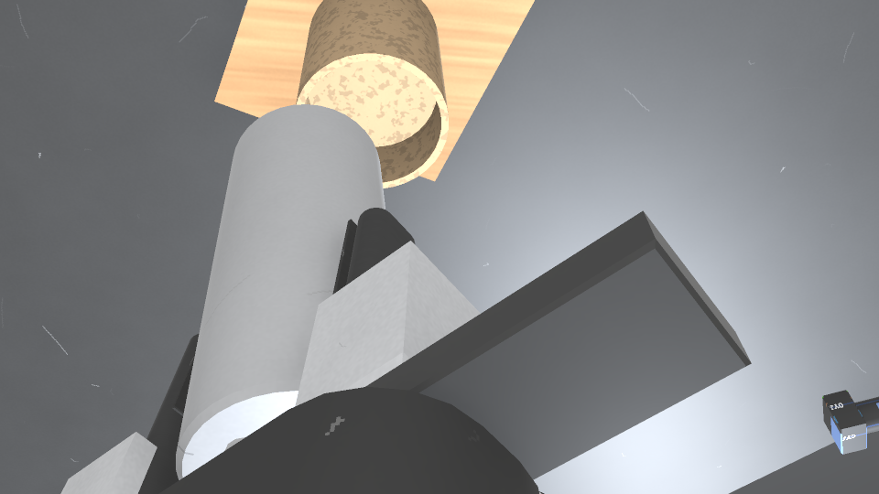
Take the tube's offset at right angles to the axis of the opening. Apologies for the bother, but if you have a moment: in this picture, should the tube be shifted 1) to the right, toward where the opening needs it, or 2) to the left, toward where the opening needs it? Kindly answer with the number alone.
1

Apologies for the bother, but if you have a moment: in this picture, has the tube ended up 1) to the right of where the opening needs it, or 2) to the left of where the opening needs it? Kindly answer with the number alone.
2

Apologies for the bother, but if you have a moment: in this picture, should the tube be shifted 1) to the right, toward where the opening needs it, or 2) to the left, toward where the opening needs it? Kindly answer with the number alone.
1

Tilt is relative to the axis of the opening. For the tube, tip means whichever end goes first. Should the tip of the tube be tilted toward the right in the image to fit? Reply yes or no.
yes

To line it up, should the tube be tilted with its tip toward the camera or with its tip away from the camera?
Tilt it 4° with its tip toward the camera.

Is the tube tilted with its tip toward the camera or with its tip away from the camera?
It's tilted 4° with its tip away from the camera.

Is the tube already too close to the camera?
No

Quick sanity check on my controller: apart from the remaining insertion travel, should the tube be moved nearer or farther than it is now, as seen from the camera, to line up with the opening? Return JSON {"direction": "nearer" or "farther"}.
{"direction": "nearer"}

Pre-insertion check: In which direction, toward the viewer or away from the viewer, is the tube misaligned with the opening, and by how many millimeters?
Away from the viewer, 4.5 mm
